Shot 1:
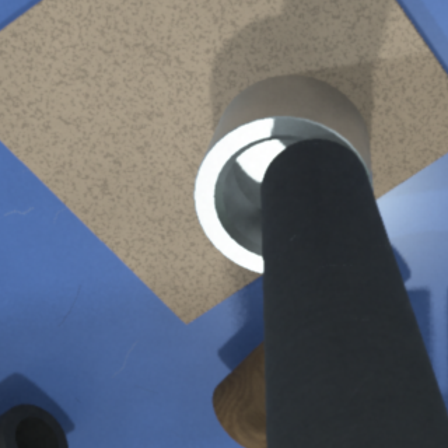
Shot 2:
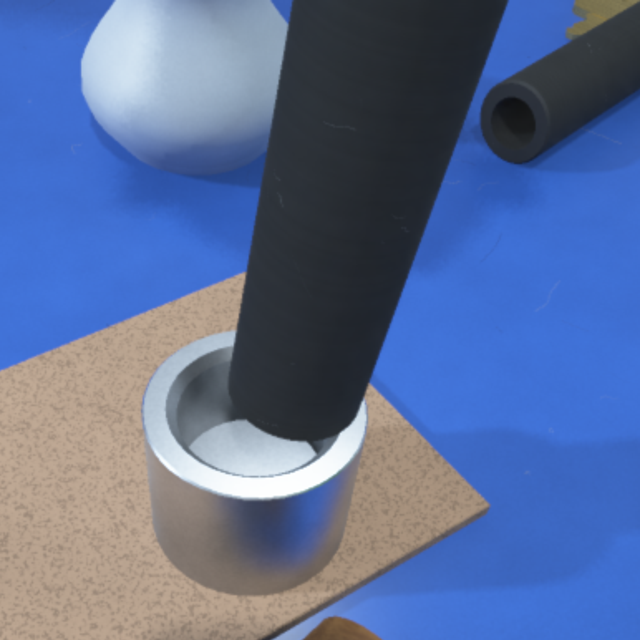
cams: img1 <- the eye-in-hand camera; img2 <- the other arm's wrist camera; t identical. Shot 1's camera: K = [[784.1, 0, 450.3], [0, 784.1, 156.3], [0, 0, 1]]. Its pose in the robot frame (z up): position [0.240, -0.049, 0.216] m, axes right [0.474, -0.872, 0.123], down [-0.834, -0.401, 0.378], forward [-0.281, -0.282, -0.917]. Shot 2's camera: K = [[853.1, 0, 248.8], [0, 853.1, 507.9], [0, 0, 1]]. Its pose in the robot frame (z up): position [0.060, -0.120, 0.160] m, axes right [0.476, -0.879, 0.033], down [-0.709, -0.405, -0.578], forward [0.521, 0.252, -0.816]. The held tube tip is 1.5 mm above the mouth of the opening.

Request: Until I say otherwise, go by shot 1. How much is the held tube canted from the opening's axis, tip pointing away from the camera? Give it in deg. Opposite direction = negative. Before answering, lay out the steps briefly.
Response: If it were straight, the held tube would be seen about 25° from end-on
It's seen about 24° from end-on
Its tail end leans 25 - 24 = 1° closer to the camera, so its tip points farther from the camera
Final answer: 1
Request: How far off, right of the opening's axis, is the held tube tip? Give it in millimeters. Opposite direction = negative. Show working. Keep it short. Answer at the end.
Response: Tip at (315, 188), opening at (285, 200)
Gap along the axis ≈ 1.5 mm
Pushed straight in, it lands at (315, 186)
Its miss has a component of 28.5 px right
Scale that way ≈ 4.16 px/mm
Offset = 28.5 / 4.16 = 6.9 mm
Final answer: 6.9
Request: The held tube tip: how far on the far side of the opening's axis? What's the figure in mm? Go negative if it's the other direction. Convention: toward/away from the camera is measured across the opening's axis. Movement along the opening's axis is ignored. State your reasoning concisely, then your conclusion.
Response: Shot 1: tip at (315, 188), opening at (285, 200)
Shot 2: tip at (294, 389), opening at (255, 407)
Let g be the gap along the axis, d the offset away from shot 1's camera, and s the offset to the right in shot 1
s ≈ 6.8 mm
In shot 1 it looks -3.8 mm out along the axis: 0.43 g + 0.9 d - 0.04 s = -3.8
In shot 2 it looks 3.8 mm out along the axis: 0.67 g - 0.73 d - 0.1 s = 3.8
Solving: g = 1.6 mm, d = -4.7 mm
Final answer: -4.7
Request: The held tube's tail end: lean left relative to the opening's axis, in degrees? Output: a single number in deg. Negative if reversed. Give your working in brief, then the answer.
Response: Tip at (315, 188)
50 mm back along its center line: (335, 298)
If it were straight, that would be at (305, 301)
The difference has a component of 28.6 px right
At about 5.48 px/mm, that's 28.6 / 5.48 = 5.2 mm
Its tail end leans asin(5.2 / 50) = 6° that way, so its tip points left
Final answer: -6
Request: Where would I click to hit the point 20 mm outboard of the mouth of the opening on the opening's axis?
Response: (278, 238)
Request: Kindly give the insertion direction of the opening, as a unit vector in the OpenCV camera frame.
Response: [-0.12, -0.38, 0.92]
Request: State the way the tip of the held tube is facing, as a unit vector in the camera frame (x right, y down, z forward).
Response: [-0.23, -0.37, 0.90]
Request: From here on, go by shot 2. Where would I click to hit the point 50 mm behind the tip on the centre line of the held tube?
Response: (357, 151)
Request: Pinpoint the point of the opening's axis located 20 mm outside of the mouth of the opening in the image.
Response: (259, 328)
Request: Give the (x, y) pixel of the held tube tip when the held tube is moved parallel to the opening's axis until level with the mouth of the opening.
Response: (294, 394)
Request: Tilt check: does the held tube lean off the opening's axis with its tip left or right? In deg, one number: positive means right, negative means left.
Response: -6
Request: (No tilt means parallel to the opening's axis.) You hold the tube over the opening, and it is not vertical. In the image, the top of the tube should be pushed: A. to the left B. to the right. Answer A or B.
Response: A
